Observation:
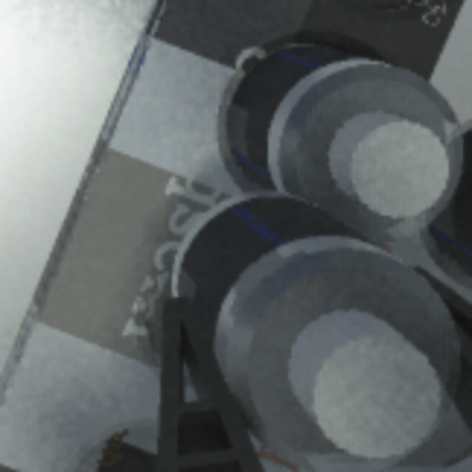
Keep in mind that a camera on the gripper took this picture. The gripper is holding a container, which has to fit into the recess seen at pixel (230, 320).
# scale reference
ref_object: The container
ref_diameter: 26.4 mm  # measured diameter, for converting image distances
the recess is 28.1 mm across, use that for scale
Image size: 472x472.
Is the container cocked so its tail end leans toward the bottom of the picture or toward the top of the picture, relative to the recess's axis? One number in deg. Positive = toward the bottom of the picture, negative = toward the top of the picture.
-1.2
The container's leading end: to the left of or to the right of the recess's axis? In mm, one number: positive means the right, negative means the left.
-2.4
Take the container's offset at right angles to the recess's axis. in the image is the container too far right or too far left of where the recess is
too far left
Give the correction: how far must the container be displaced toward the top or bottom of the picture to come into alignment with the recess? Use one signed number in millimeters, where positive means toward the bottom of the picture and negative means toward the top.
+15.3 mm
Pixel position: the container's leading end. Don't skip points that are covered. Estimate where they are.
[261, 279]
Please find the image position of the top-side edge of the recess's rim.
[232, 239]
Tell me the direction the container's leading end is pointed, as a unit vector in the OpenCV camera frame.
[0.05, -0.09, 0.99]
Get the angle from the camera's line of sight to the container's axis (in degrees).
16.0
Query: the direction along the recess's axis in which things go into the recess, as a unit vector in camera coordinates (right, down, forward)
[0.04, -0.11, 0.99]
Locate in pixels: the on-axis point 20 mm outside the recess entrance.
[253, 352]
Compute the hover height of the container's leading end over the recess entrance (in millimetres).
36.0
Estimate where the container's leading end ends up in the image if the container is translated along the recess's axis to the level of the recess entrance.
[218, 231]
